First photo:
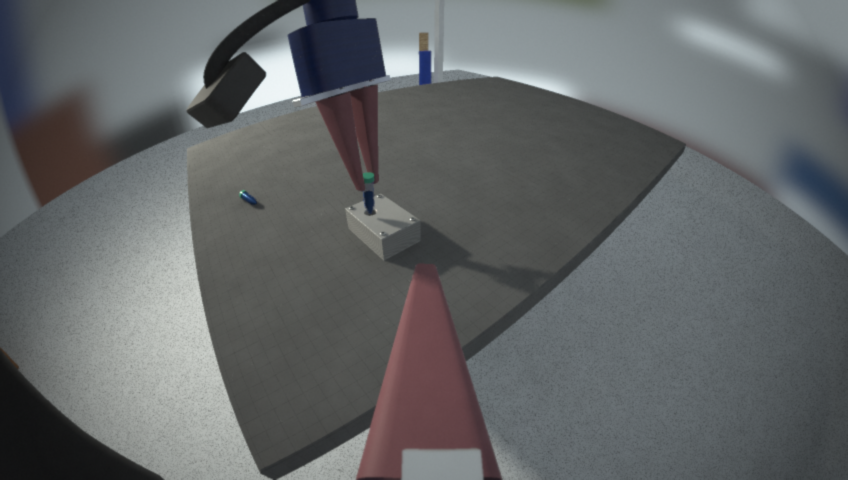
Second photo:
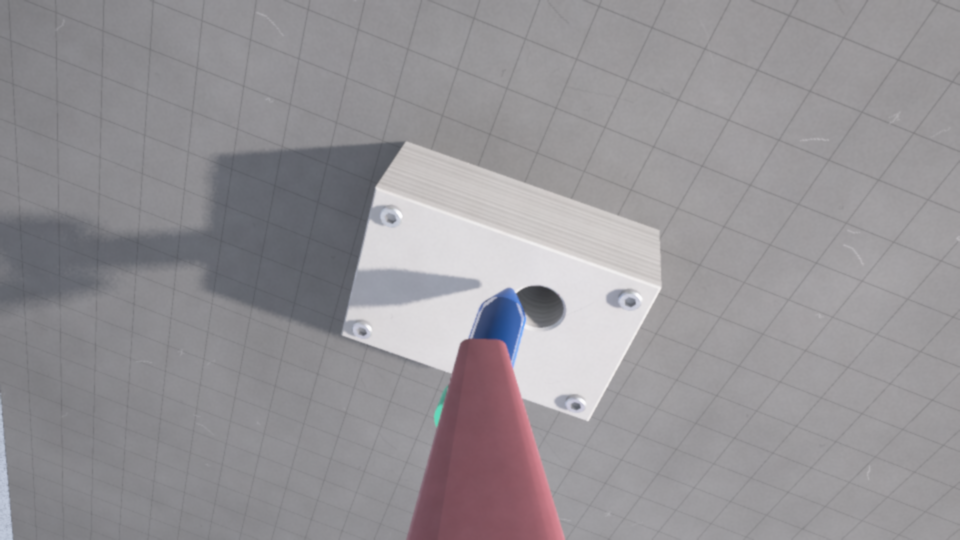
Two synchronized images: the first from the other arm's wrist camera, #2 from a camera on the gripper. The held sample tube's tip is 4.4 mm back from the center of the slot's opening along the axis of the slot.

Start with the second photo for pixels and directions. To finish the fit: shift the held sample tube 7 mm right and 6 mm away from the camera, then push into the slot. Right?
Yes. It's already straight, so go ahead.
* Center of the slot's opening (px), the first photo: (370, 211)
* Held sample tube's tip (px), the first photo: (370, 213)
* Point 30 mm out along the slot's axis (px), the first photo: (367, 187)
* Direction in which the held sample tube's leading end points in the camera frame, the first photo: [-0.02, 0.77, 0.64]
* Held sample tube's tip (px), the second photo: (509, 292)
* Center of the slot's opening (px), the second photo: (537, 308)
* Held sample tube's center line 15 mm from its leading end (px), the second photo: (497, 330)
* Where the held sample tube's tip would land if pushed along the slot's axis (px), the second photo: (512, 282)
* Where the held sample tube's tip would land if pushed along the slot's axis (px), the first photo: (370, 217)
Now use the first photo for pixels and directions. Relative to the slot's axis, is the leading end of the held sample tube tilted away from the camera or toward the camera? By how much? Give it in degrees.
Away, 1°
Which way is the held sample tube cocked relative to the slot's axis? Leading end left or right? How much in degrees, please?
Left, 1°
